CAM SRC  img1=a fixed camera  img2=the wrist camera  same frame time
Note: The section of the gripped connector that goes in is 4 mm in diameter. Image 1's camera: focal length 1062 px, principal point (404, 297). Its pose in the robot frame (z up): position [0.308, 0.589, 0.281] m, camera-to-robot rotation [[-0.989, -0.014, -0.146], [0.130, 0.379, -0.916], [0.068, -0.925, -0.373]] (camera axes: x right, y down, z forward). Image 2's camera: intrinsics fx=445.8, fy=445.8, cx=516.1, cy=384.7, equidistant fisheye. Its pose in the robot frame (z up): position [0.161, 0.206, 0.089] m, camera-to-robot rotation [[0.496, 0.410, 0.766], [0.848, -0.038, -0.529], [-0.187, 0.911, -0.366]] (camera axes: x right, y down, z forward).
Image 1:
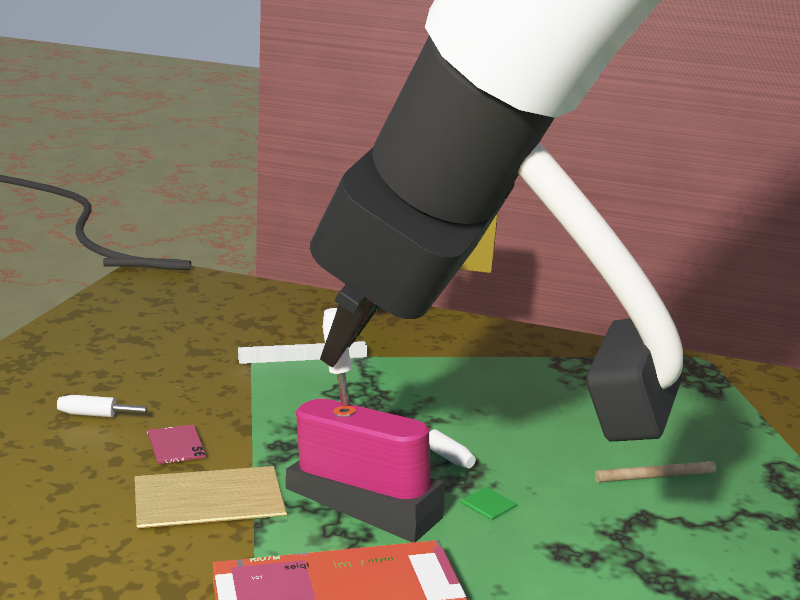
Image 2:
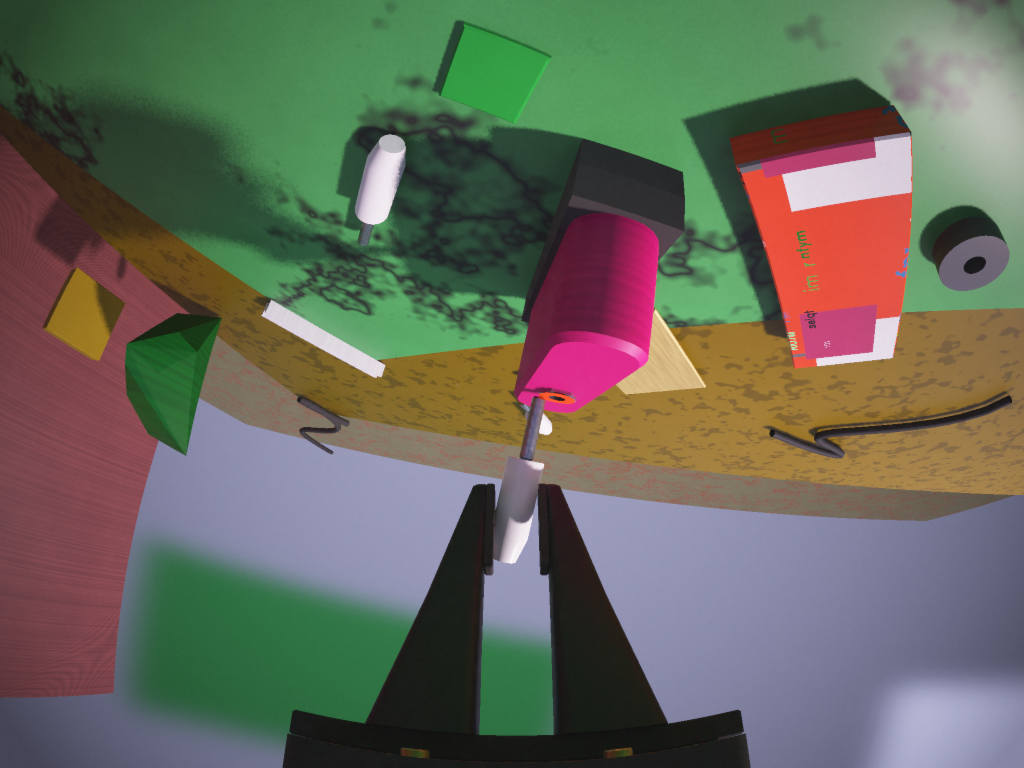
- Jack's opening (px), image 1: (344, 410)
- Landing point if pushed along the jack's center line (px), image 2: (539, 396)
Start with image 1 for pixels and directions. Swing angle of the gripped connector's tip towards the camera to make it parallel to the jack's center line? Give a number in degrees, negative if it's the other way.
-3.4
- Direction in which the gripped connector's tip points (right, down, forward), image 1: [0.12, 0.96, 0.26]
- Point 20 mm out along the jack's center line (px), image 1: (342, 370)
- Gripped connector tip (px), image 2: (539, 397)
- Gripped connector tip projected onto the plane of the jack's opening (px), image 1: (345, 405)
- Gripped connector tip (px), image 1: (345, 405)
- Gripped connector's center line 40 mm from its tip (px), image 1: (333, 324)
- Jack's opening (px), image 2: (556, 398)
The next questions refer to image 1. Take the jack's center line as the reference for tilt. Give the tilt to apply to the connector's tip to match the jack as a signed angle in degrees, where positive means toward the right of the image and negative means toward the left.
-5.0°
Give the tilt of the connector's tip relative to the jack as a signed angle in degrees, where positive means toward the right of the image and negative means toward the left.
+5.0°
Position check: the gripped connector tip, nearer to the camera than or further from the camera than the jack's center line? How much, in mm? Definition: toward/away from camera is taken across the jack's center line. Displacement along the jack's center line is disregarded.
Further, 5.1 mm
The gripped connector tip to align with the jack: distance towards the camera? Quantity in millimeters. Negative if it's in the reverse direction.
5.1
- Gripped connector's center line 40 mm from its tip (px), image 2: (508, 536)
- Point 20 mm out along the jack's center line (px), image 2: (542, 468)
